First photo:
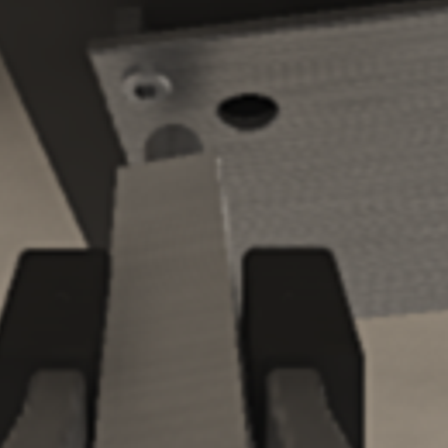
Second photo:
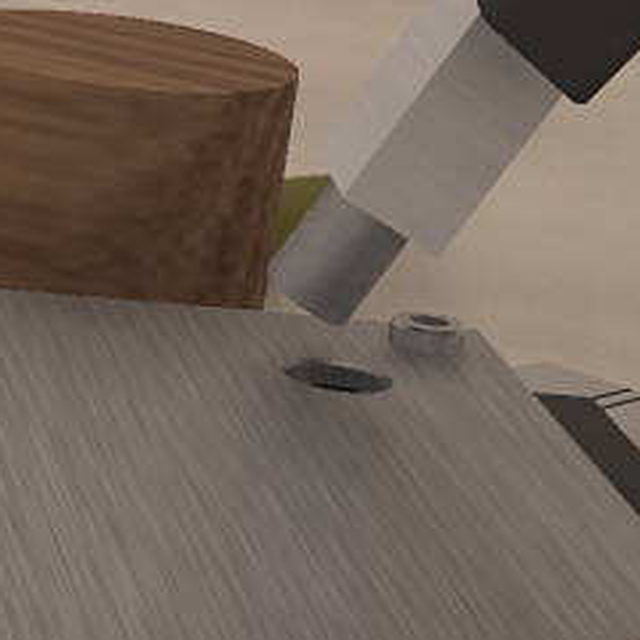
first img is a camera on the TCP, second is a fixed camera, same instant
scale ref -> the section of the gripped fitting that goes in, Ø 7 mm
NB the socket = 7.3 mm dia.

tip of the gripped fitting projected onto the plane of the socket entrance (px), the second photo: (297, 337)
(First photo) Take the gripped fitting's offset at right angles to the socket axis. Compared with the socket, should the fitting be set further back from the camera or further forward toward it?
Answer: Further forward
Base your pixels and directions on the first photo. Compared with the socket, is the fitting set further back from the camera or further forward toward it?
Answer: Further back
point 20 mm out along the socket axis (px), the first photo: (260, 292)
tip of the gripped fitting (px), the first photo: (173, 150)
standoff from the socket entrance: 3.0 mm
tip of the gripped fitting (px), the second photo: (304, 297)
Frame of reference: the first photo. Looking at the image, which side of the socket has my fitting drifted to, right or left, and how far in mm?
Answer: Left, 8.8 mm
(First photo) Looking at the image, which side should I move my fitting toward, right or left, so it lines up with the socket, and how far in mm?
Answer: Right, 8.8 mm
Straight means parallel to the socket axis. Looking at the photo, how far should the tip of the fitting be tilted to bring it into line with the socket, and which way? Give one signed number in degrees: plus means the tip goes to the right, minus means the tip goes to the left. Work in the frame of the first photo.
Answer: 2°
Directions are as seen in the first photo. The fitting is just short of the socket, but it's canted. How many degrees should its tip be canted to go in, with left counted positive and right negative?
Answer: -2°
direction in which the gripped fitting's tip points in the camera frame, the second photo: [-0.55, 0.77, 0.32]
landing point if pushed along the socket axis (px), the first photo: (173, 126)
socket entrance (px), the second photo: (337, 375)
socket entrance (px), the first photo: (247, 113)
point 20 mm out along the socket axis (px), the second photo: (382, 95)
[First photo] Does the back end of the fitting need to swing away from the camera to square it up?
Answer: Yes
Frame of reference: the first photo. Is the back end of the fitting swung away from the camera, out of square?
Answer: No
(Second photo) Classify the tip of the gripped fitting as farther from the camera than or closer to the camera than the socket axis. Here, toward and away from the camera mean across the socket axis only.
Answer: farther
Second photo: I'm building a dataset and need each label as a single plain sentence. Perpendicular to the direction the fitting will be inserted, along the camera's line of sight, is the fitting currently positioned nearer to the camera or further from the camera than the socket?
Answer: It is positioned further from the camera.
